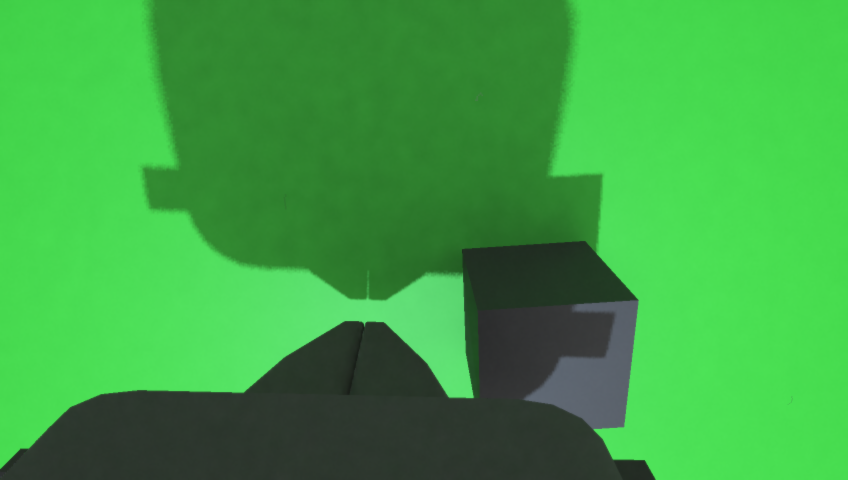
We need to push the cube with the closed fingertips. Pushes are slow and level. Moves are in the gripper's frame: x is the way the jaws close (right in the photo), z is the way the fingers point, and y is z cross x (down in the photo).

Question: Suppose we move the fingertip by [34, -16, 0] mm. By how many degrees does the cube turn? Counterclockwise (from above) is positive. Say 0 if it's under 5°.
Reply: -27

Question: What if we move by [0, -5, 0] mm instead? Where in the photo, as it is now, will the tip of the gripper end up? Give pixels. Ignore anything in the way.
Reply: [364, 314]

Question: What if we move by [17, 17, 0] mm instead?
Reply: [422, 384]

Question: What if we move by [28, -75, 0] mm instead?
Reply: [495, 37]
